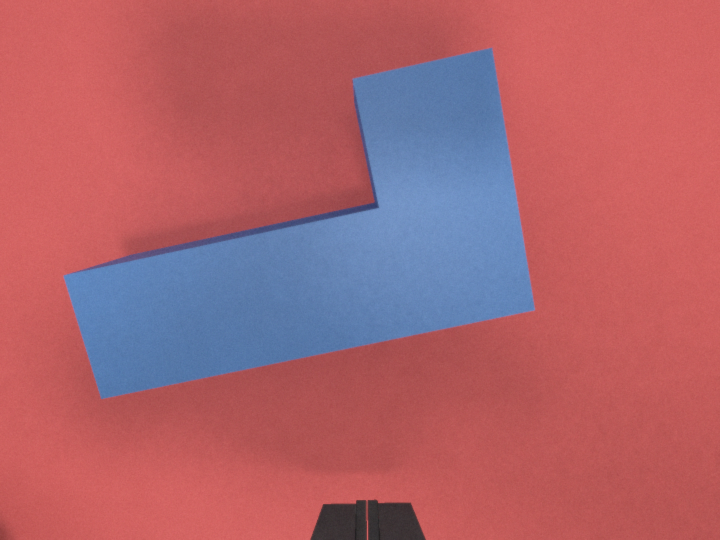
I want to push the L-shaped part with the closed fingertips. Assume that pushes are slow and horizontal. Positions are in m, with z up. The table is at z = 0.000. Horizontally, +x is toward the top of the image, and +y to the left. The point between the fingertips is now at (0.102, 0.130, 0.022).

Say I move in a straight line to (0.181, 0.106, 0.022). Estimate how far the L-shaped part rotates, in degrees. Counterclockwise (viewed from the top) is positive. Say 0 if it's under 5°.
39

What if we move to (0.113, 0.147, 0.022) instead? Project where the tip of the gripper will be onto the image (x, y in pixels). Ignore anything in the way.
(280, 473)

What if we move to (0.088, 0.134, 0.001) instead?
(350, 521)
